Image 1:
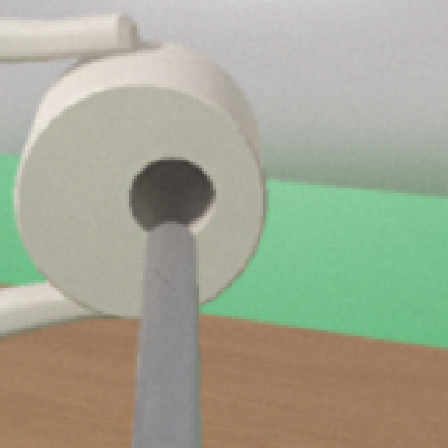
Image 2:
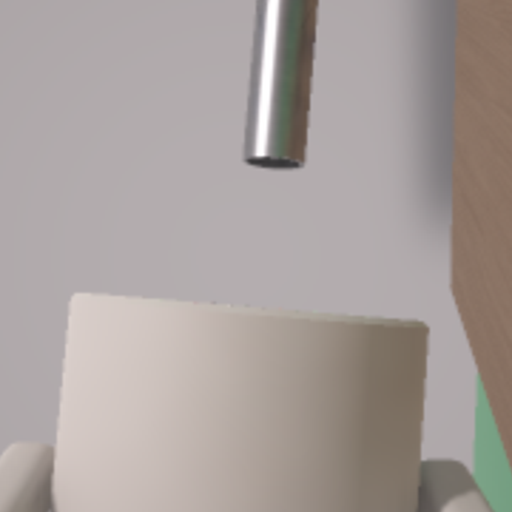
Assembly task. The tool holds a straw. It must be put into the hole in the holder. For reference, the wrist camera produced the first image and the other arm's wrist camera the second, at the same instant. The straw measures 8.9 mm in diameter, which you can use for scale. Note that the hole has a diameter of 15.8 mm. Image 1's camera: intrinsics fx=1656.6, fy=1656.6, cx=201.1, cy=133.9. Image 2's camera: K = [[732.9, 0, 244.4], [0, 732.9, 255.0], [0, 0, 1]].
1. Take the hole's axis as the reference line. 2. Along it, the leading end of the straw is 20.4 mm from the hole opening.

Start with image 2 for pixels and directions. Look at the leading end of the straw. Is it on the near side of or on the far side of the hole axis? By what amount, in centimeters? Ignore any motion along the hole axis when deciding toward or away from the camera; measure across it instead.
0.0 cm
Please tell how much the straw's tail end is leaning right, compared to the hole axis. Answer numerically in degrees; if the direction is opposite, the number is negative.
0
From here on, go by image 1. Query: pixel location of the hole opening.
(172, 199)
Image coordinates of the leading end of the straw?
(171, 247)
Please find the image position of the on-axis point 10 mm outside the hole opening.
(171, 217)
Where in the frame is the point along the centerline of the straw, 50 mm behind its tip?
(168, 370)
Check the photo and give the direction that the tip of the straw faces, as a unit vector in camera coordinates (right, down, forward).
[-0.01, -0.28, 0.96]
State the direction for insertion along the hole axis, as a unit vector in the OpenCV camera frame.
[0.00, -0.28, 0.96]
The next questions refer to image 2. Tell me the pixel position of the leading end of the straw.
(273, 163)
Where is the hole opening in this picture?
(249, 306)
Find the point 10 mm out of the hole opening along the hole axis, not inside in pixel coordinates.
(254, 235)
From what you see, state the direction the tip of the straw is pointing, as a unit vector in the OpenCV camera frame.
[-0.09, 0.99, -0.08]
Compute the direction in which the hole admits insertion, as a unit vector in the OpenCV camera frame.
[-0.08, 0.99, -0.07]
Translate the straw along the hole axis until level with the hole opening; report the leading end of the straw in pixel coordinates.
(261, 307)
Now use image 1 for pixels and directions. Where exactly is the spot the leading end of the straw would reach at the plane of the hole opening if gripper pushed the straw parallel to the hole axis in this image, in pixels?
(172, 208)
